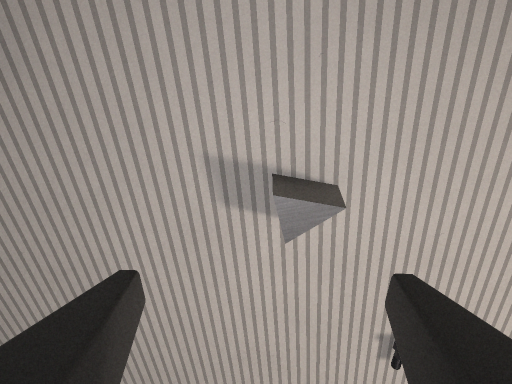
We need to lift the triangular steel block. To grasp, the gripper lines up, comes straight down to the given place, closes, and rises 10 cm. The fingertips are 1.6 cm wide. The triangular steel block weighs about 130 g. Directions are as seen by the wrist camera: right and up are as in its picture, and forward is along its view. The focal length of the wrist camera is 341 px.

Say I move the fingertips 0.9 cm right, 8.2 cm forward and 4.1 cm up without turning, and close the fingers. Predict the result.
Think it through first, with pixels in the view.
Open fingertips: (203, 179) and (349, 180)
Their height above the table: 0.8 cm
Way in: clear.
The fingers overlap it by 1.8 cm from their tips.
Width at the pads: 4.1 cm
Once gripped, the pads press on it head-on.
Weight: about 130 g
Center of mass: (299, 204), 1.0 cm horizontally from the middle of where it's gripped
The pads can hold that.
Answer: It's held firmly, and lifts cleanly.

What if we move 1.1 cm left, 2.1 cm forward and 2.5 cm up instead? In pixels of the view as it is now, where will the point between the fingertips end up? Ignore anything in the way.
(237, 212)

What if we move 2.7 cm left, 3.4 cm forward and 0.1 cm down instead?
(201, 269)

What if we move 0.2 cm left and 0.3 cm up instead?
(259, 278)

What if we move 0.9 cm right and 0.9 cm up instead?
(289, 261)
